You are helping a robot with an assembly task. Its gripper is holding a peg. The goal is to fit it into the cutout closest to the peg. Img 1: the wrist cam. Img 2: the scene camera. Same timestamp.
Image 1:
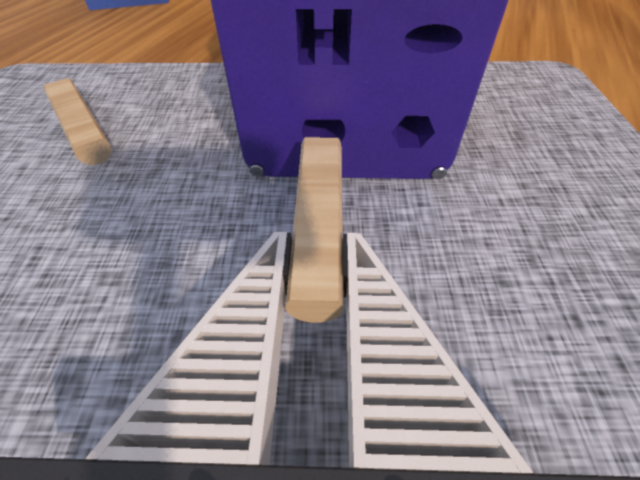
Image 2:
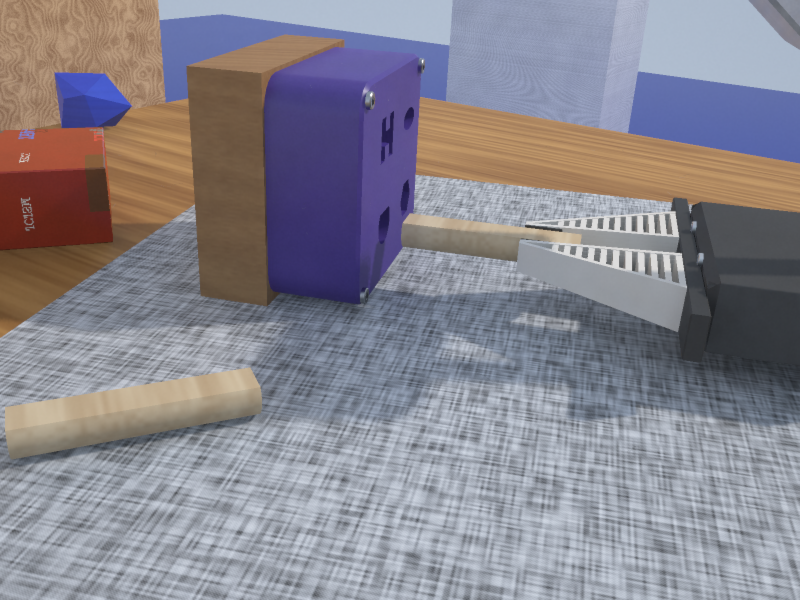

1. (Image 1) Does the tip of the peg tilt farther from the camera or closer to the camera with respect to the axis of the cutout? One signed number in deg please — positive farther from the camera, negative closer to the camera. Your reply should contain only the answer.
0

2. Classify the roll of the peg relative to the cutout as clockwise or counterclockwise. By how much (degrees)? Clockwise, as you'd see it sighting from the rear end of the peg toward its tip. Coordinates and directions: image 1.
0°

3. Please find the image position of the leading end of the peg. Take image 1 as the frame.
(321, 147)

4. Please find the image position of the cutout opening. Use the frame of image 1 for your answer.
(323, 131)

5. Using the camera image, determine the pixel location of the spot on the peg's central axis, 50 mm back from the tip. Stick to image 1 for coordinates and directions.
(316, 255)

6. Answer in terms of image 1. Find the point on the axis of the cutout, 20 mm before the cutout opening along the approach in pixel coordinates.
(322, 165)

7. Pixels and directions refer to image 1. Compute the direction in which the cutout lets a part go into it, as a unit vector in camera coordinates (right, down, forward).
[0.03, -0.76, 0.65]

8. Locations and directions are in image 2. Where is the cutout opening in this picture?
(384, 223)

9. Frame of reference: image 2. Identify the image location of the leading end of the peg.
(405, 228)

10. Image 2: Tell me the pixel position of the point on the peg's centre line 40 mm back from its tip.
(507, 241)

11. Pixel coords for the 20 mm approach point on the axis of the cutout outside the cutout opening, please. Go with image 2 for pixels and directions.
(433, 229)

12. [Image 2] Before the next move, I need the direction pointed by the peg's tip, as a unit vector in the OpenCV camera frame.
[-0.97, -0.14, 0.21]

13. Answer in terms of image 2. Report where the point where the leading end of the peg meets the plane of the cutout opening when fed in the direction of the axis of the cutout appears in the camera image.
(383, 225)

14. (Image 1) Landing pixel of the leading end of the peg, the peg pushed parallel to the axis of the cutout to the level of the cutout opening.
(322, 133)
